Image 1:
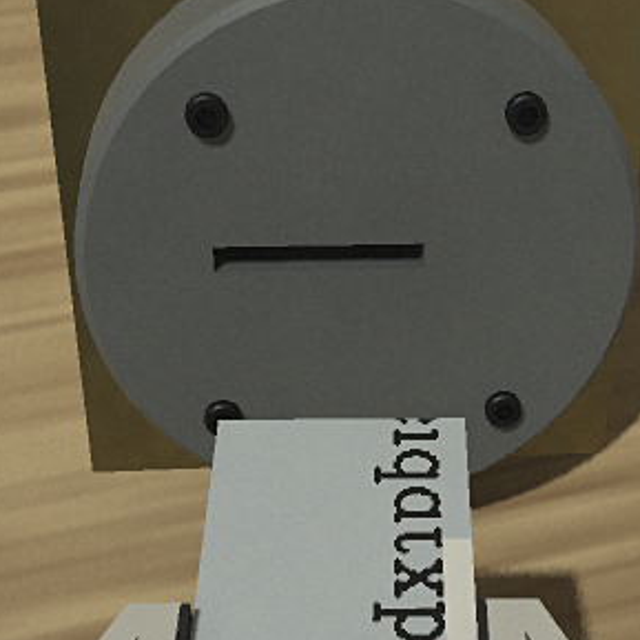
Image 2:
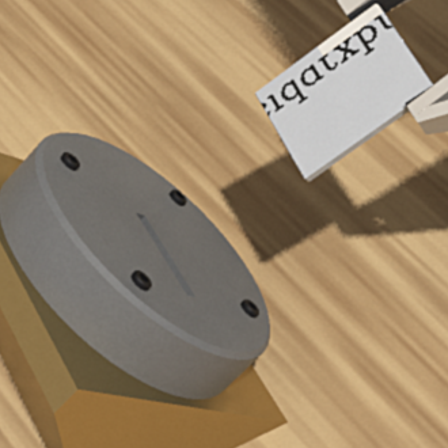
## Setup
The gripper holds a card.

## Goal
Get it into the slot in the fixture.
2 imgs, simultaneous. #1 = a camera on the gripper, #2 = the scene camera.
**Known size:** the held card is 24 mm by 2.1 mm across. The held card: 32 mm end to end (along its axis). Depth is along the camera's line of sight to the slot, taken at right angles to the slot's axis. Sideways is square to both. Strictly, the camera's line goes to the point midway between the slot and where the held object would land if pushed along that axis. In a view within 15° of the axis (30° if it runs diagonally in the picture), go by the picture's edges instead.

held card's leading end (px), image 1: (342, 425)
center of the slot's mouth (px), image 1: (319, 258)
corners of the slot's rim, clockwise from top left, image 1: (212, 247), (424, 243), (423, 268), (214, 272)
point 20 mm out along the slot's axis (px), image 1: (332, 338)
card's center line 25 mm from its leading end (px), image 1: (335, 617)
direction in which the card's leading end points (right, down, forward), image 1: [-0.03, -0.70, 0.71]
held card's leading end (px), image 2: (281, 136)
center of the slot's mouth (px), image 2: (165, 254)
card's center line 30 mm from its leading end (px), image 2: (398, 52)
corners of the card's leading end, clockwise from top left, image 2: (254, 93), (258, 96), (308, 181), (304, 179)
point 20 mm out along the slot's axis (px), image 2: (224, 192)
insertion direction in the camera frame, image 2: [-0.63, 0.69, 0.35]
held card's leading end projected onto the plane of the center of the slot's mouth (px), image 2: (166, 255)
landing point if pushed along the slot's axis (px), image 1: (317, 260)
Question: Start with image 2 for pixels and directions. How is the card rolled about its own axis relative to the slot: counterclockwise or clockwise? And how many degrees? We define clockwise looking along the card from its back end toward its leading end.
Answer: counterclockwise, 3°
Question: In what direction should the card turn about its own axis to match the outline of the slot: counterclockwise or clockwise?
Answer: clockwise
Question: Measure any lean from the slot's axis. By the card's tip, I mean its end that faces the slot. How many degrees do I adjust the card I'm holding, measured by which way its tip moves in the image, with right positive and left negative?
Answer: 10°
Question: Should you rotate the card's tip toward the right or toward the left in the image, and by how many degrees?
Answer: Toward the right, 10°
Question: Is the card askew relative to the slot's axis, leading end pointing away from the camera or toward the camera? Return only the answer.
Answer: toward
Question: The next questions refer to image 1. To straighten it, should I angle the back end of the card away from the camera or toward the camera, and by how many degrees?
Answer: Toward the camera, 8 degrees
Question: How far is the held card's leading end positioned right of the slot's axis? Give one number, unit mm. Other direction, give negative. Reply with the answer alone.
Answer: -0.4
